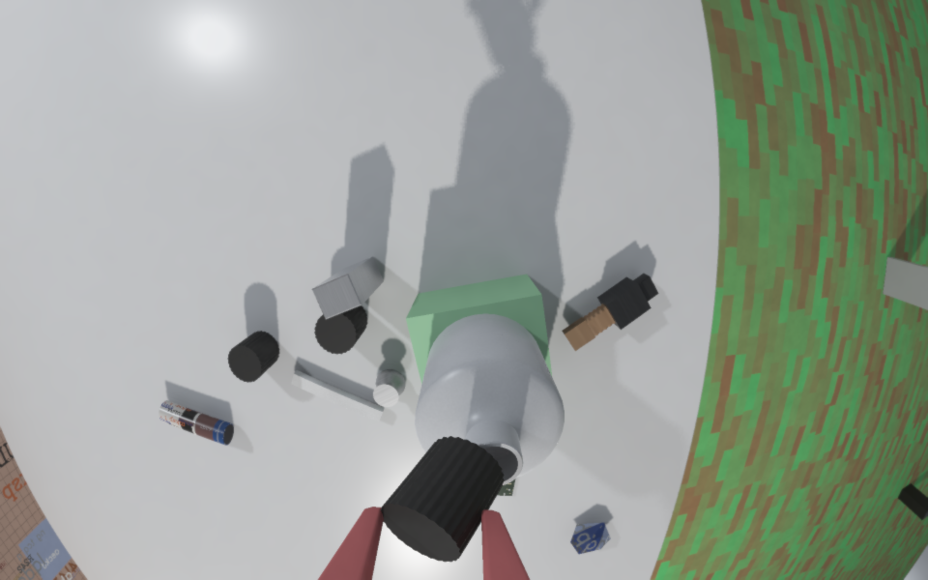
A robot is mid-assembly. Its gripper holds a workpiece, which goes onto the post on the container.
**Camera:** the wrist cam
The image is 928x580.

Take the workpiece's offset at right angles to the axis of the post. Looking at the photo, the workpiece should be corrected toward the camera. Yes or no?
No
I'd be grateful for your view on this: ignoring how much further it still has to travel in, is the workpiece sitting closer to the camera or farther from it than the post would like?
closer
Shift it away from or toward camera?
Away
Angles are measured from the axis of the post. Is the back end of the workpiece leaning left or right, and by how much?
Left, 28°
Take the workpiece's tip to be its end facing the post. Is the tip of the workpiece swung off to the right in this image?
Yes.
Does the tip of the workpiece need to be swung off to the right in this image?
No.
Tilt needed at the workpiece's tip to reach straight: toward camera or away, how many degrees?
Away, 11°
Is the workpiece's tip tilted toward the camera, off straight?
Yes.
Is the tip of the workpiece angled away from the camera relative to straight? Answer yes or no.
no
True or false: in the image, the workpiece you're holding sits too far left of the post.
True
